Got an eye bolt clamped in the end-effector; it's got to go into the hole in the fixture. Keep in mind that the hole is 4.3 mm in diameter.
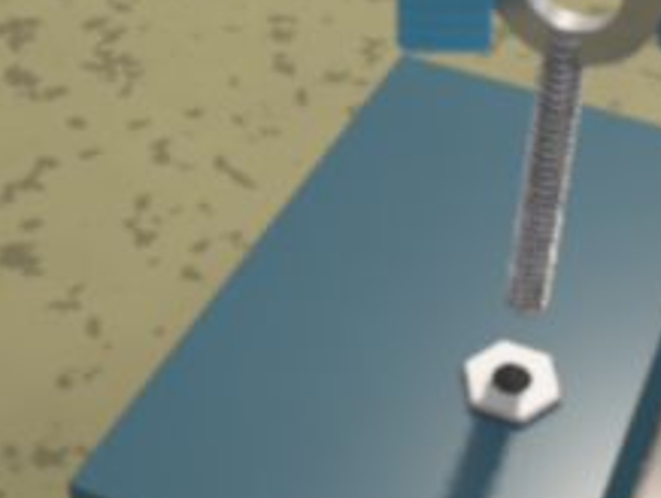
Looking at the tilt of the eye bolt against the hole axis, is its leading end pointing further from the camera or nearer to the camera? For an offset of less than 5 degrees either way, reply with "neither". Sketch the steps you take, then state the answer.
If it were straight, the eye bolt would be seen about 45° from end-on
It's seen about 45° from end-on
Its top leans 45 - 45 = 0°
Answer: neither
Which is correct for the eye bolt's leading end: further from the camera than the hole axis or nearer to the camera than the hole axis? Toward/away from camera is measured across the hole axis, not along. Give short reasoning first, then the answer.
Leading end at x=525, y=303, hole at x=511, y=378
Gap along the axis ≈ 6.7 mm
Pushed straight in, it lands at x=519, y=351
Its miss has a component of 27.0 px further from the camera
Scale that way ≈ 7.71 px/mm
Offset = 27.0 / 7.71 = 3.5 mm
Answer: further
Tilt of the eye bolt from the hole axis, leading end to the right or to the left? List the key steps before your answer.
Leading end at x=525, y=303
30 mm back along its center line: x=564, y=54
If it were straight, that would be at x=554, y=50
The difference has a component of 11.0 px to the right
At about 11.74 px/mm, that's 11.0 / 11.74 = 0.9 mm
Its top leans asin(0.9 / 30) = 2° that way, so its leading end points to the left
Answer: left
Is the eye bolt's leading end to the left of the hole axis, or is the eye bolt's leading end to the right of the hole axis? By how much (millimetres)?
right, 0.5 mm
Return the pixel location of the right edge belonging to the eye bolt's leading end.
x=545, y=306
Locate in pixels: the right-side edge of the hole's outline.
x=533, y=381
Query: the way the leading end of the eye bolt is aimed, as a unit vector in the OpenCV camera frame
[-0.09, 0.83, 0.55]
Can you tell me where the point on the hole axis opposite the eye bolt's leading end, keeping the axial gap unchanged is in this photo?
x=517, y=329
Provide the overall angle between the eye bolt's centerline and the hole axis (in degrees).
2 degrees
